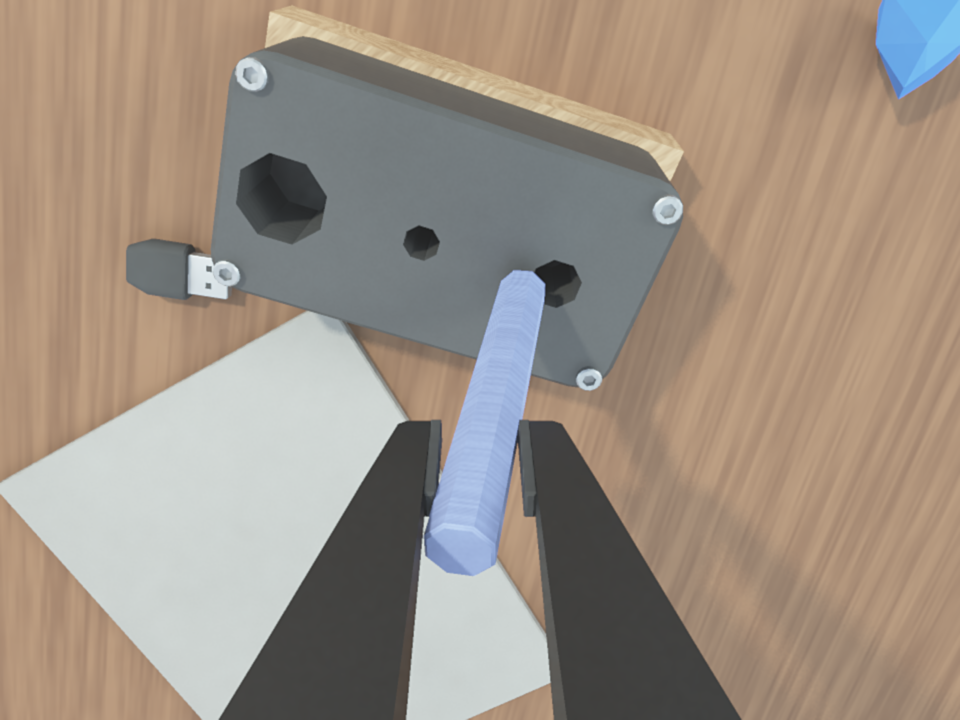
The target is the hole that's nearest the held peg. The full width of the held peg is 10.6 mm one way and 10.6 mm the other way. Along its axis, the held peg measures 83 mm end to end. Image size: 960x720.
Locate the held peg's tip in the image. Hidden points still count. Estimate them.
(523,289)

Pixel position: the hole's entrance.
(555,284)

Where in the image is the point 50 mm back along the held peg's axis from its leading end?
(492,415)

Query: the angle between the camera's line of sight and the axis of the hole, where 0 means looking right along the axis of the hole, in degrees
24°

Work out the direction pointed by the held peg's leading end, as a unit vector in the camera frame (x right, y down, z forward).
[0.16, -0.55, 0.82]

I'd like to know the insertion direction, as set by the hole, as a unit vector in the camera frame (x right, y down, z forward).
[0.05, -0.51, 0.86]

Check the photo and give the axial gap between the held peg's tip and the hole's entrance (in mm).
4.1 mm

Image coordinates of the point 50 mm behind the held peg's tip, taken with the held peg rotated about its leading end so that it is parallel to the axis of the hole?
(524,404)

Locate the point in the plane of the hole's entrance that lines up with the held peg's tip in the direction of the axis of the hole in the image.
(522,282)

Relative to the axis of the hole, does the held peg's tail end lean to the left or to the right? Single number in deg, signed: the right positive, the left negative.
-7

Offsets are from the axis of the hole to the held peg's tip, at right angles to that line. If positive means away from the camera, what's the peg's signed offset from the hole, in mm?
-1.1 mm

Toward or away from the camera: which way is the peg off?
Toward the camera

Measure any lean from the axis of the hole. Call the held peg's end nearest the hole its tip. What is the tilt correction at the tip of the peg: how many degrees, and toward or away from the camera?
2° away from the camera

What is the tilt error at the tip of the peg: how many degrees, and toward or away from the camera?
2° toward the camera
